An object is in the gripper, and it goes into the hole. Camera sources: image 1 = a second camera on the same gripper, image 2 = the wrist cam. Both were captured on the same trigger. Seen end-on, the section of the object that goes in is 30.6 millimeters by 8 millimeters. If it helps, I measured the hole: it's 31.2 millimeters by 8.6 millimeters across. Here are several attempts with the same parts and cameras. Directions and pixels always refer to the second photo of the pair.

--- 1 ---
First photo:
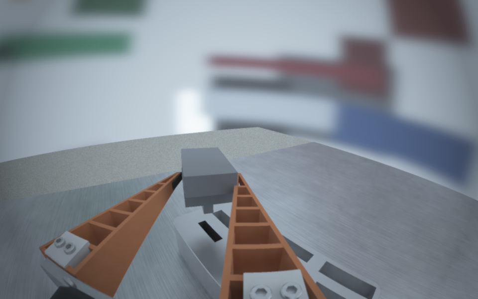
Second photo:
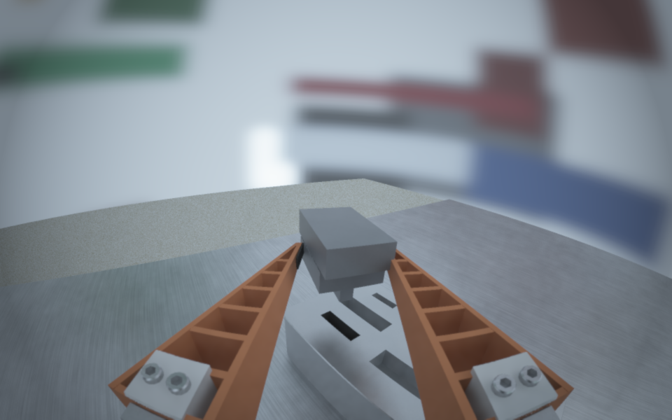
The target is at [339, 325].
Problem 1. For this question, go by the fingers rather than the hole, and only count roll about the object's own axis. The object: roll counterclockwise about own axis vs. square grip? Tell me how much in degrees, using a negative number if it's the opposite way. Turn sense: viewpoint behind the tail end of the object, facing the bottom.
21
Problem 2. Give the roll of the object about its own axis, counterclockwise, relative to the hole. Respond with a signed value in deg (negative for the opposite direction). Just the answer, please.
-20

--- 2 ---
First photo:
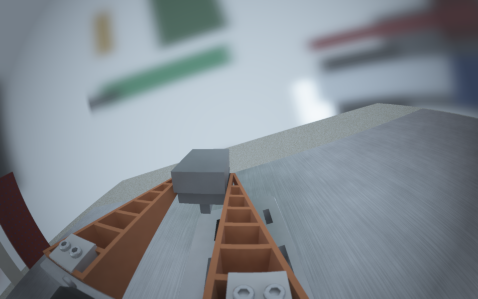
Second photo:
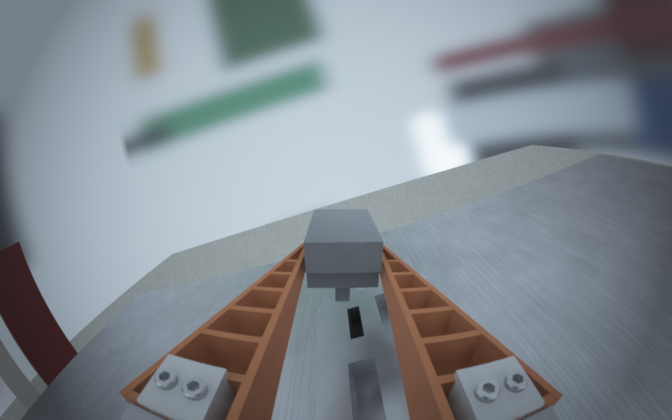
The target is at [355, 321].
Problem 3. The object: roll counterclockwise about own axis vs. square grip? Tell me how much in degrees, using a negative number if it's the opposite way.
2
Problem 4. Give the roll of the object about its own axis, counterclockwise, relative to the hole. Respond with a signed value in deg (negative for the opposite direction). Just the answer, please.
-1

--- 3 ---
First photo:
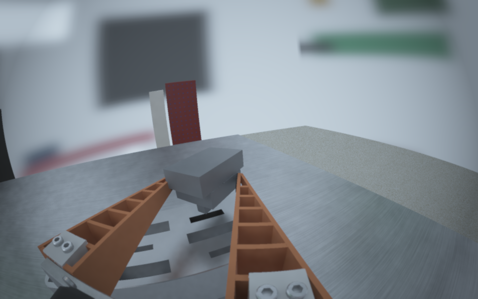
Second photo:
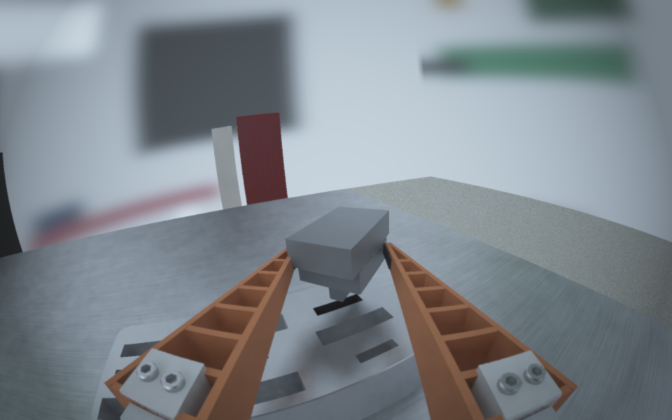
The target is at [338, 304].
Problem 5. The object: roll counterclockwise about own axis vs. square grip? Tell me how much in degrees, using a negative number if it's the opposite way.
-26
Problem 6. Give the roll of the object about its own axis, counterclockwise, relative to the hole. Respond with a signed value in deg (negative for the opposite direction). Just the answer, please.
38

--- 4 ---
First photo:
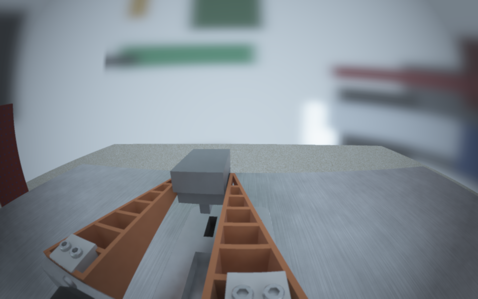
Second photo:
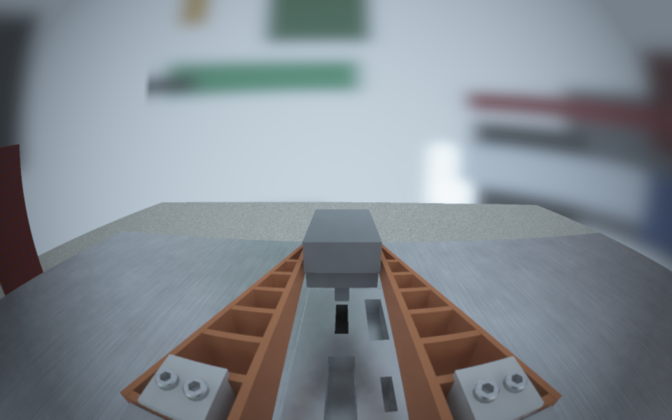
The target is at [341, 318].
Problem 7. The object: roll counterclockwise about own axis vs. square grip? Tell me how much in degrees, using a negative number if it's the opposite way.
0
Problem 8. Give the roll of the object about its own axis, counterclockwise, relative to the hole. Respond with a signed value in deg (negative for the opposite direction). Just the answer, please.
0

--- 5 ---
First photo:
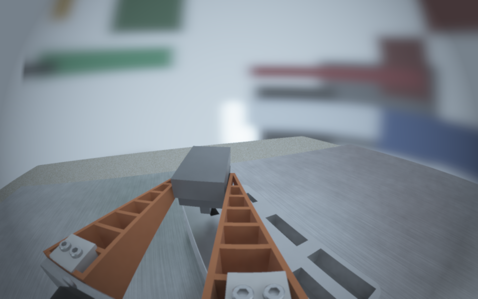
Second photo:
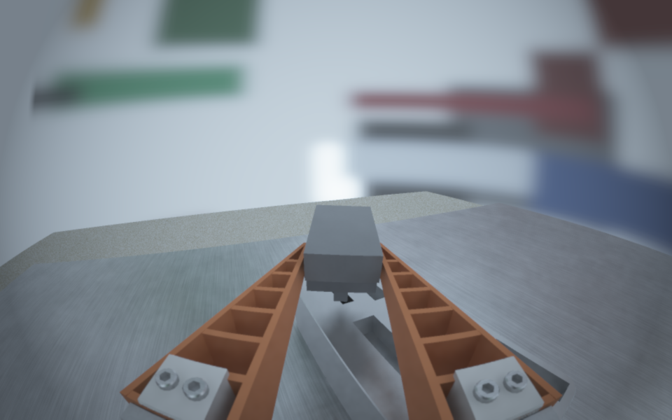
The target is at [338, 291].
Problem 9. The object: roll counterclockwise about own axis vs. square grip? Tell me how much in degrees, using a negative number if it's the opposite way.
0
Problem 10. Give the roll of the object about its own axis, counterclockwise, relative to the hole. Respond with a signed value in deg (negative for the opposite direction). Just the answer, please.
-27
